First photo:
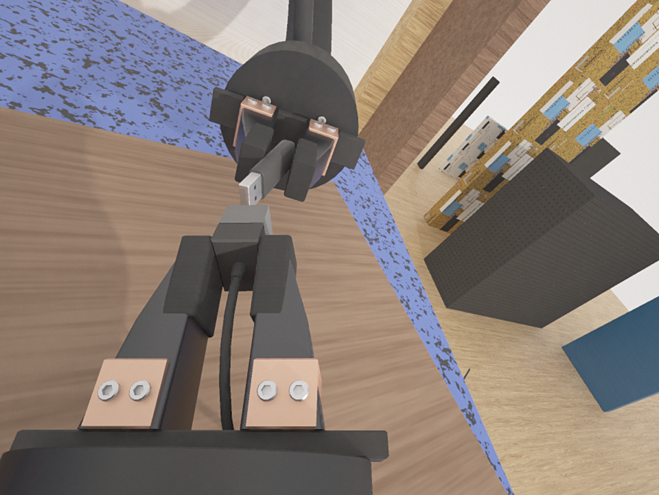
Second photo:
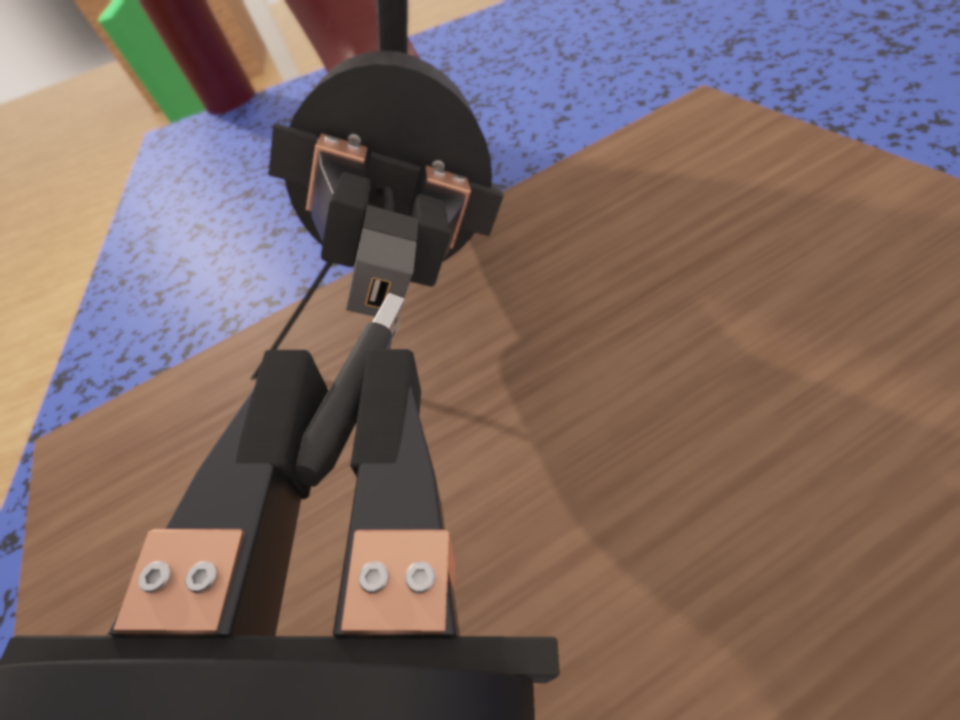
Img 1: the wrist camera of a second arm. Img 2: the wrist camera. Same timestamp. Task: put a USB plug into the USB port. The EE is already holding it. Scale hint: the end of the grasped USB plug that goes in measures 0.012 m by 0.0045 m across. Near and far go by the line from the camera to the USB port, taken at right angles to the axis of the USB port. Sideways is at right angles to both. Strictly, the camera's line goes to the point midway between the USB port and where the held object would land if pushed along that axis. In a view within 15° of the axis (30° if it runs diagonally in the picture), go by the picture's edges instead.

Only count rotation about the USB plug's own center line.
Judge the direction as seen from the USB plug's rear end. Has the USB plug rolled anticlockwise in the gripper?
No
